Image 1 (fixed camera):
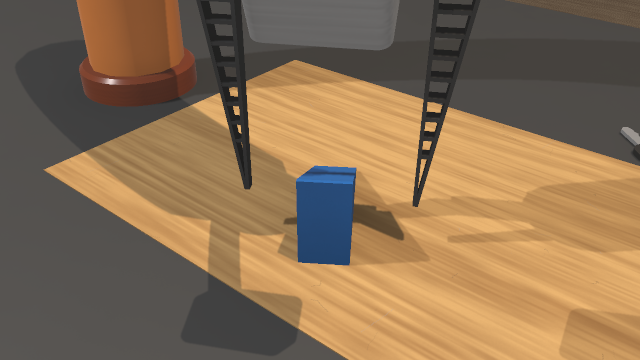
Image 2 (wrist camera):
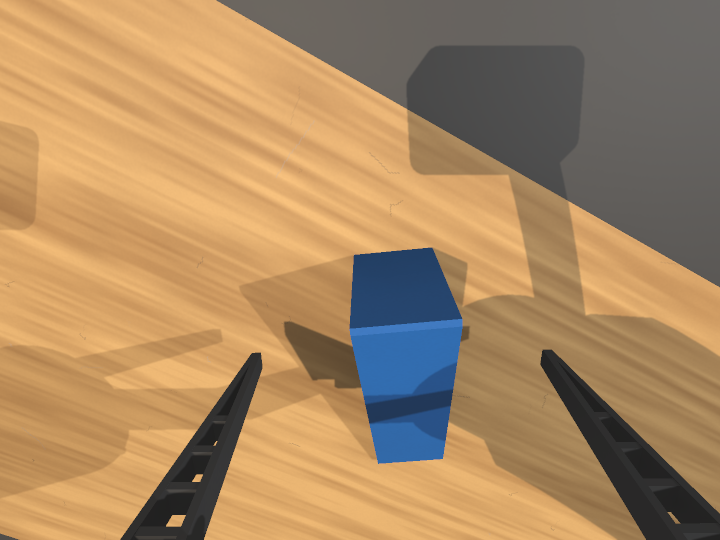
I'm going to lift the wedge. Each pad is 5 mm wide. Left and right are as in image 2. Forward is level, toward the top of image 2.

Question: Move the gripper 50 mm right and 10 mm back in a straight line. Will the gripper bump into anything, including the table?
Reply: Yes.
